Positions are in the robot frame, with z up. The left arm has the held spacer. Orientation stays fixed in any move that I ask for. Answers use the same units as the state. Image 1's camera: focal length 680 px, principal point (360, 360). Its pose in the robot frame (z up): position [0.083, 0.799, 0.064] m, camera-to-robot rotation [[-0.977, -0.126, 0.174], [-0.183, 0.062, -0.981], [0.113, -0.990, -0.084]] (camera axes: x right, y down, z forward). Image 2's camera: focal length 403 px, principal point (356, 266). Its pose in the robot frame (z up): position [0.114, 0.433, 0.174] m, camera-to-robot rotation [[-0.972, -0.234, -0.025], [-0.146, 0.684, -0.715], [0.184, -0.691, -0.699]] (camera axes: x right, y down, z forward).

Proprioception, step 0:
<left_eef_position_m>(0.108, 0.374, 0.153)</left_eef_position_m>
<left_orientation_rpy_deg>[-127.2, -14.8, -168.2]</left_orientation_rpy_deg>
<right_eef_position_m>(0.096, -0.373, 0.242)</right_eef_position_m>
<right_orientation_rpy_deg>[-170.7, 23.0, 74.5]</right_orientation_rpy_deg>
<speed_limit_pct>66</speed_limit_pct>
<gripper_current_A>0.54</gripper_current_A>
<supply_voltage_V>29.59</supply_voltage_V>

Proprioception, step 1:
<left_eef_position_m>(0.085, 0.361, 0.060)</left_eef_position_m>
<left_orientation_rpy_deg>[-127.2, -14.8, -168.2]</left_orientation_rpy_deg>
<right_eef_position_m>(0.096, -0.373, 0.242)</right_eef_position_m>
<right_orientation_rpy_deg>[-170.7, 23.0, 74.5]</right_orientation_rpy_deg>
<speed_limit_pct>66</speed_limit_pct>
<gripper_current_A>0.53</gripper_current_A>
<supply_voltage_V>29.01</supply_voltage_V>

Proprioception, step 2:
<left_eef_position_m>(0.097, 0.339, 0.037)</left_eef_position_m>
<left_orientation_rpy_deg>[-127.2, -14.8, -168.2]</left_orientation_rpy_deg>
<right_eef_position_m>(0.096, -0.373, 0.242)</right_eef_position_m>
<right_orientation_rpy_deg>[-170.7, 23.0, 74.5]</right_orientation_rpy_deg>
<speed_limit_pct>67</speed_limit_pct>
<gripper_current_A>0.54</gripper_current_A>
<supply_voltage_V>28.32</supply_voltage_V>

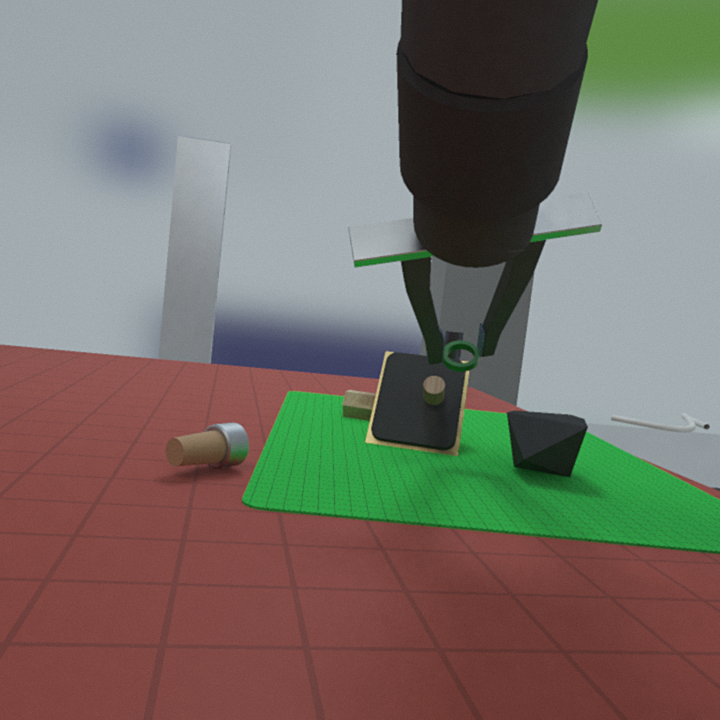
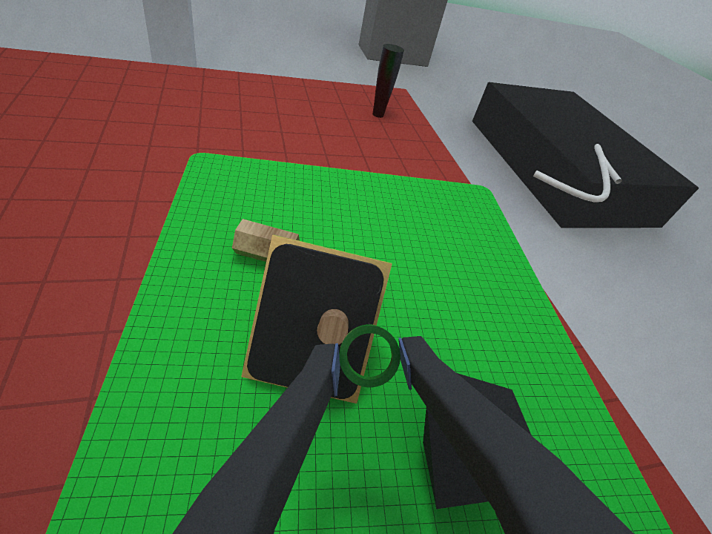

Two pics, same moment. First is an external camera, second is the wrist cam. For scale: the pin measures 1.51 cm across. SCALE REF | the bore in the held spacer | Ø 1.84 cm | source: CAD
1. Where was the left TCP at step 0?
(0.108, 0.374, 0.153)
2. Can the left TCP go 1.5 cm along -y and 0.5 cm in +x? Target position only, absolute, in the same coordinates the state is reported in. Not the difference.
(0.102, 0.324, 0.037)
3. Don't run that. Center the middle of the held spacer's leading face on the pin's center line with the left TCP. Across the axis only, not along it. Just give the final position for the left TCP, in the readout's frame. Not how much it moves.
(0.114, 0.341, 0.035)
